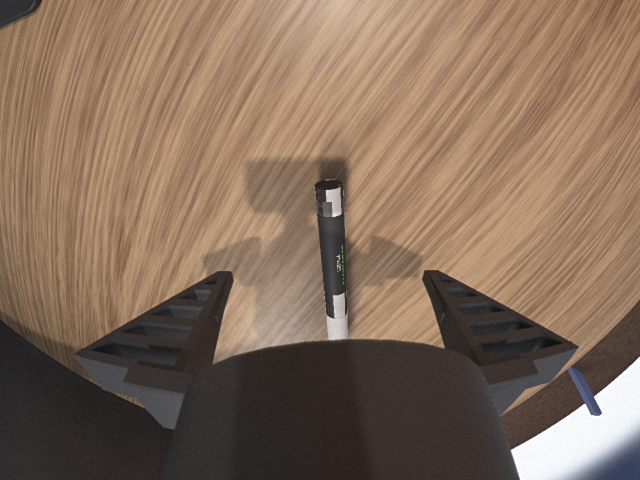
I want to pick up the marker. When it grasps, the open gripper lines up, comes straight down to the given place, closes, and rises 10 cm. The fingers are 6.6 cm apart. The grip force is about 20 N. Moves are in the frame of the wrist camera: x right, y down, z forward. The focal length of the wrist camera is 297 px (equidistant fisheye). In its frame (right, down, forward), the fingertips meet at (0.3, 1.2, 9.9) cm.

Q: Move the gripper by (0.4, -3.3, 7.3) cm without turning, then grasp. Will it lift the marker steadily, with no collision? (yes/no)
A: yes

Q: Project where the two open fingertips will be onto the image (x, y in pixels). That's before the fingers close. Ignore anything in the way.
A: (274, 205) and (386, 205)

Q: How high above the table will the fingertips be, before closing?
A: 0.7 cm

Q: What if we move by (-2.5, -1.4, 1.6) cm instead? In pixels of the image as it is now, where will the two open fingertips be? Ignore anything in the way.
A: (186, 236) and (347, 236)

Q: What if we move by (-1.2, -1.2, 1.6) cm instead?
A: (216, 241) and (381, 241)

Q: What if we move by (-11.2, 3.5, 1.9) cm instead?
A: (64, 324) and (156, 340)

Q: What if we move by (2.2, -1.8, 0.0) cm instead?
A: (297, 222) and (477, 223)

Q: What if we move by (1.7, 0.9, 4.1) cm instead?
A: (292, 284) and (426, 281)

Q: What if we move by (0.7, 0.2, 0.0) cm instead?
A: (252, 280) and (441, 278)

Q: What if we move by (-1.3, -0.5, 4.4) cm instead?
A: (232, 254) and (366, 254)
